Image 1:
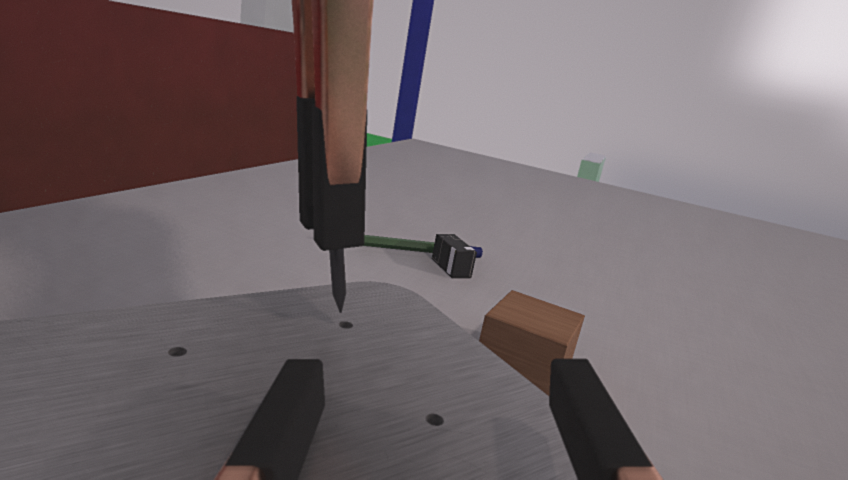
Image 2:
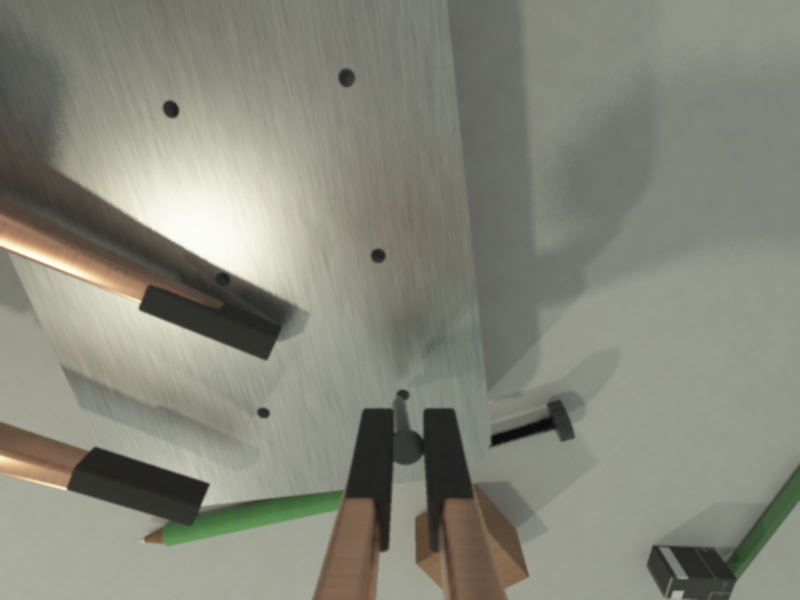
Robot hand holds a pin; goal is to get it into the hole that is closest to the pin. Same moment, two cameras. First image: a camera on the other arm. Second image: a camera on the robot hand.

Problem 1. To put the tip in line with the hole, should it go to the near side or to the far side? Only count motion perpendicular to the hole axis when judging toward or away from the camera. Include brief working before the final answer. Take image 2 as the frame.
Image 2: tip at (397, 396), hole at (402, 395)
Image 1: tip at (340, 312), hole at (345, 324)
Let g be the gap along the axis, d the offset away from image 2's camera, and s the offset to the right in image 2
s ≈ -1.9 mm
In image 2 it looks 0.4 mm out along the axis: 0.52 g + 0.85 d + 0.01 s = 0.4
In image 1 it looks 3.8 mm out along the axis: 0.88 g + 0.17 d + 0.45 s = 3.8
Solving: g = 5.9 mm, d = -3.1 mm
So: Far side

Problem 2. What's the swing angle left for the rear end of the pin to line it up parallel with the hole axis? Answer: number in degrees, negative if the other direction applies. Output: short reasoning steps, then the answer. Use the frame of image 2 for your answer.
Tip at (397, 396)
30 mm back along its center line: (404, 436)
If it were straight, that would be at (395, 450)
The difference has a component of 8.0 px right
At about 3.42 px/mm, that's 8.0 / 3.42 = 2.3 mm
Its rear end leans asin(2.3 / 30) = 4° that way, so its tip points left
So: 4

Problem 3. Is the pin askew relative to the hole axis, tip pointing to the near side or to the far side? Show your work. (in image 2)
Tip at (397, 396)
30 mm back along its center line: (404, 436)
If it were straight, that would be at (395, 450)
The difference has a component of 13.7 px to the near side
At about 2.85 px/mm, that's 13.7 / 2.85 = 4.8 mm
Its rear end leans asin(4.8 / 30) = 9° that way, so its tip points to the far side
So: Far side
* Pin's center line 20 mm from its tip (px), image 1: (336, 256)
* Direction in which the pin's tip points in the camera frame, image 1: [0.01, 0.95, 0.32]
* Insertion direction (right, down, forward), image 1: [-0.17, 0.93, 0.32]
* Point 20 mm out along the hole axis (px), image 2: (402, 427)
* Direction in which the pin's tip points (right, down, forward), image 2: [-0.06, -0.20, 0.98]
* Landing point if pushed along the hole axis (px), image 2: (398, 387)
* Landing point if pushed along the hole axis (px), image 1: (338, 328)

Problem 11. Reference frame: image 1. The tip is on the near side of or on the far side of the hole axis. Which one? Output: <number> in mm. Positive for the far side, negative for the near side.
-2.8

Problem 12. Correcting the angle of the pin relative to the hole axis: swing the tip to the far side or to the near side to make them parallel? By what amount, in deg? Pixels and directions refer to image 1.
Far side, 1 degree
